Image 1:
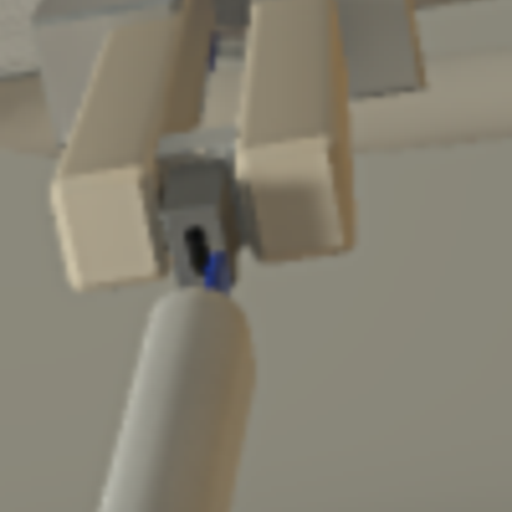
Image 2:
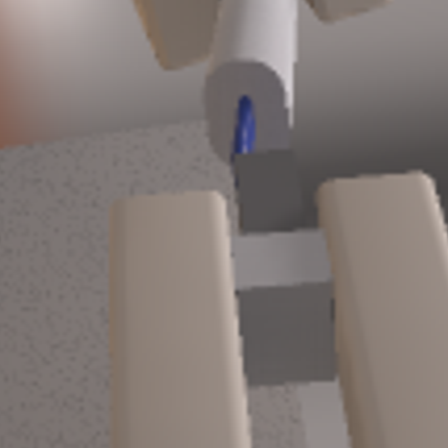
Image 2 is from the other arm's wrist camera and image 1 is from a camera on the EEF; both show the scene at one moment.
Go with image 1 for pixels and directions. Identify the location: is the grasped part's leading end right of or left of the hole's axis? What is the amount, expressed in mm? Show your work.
Tip at [222, 269], hole at [198, 251]
Gap along the axis ≈ 3.9 mm
Pushed straight in, it lands at [223, 256]
Its miss has a component of 25.4 px right
Scale that way ≈ 9.01 px/mm
Offset = 25.4 / 9.01 = 2.8 mm
Final answer: 2.8 mm right

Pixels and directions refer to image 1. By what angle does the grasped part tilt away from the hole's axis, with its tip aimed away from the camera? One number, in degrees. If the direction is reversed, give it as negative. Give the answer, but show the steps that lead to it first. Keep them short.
Tip at [222, 269]
30 mm back along its center line: [183, 438]
If it were straight, that would be at [208, 385]
The difference has a component of 59.2 px away from the camera
At about 9.42 px/mm, that's 59.2 / 9.42 = 6.3 mm
Its back end leans asin(6.3 / 30) = 12° that way, so its tip points towards the camera
Final answer: -12

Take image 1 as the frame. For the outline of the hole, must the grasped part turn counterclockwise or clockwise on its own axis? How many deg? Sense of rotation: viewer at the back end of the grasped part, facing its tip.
3 degrees counterclockwise

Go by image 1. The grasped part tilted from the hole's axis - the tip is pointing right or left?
Right

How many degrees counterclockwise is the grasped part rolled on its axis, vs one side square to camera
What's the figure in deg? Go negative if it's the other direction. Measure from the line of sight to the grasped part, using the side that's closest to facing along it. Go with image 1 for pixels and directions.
19

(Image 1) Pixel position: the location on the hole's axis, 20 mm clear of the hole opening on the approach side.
[188, 321]

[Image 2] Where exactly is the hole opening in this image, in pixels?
[265, 184]

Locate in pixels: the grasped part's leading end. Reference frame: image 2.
[240, 172]

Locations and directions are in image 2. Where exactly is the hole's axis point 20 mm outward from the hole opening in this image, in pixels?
[251, 83]

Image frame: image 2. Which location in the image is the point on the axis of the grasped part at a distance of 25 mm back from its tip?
[251, 82]

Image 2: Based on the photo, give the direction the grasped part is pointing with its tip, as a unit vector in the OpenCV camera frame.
[-0.09, 0.30, -0.95]

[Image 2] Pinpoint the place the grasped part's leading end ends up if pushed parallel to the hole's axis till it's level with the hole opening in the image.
[242, 194]

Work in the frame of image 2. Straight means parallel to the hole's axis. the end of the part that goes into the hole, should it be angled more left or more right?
right

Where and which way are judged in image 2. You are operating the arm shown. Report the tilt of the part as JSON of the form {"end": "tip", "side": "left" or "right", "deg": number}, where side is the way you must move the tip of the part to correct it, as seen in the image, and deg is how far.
{"end": "tip", "side": "right", "deg": 6}
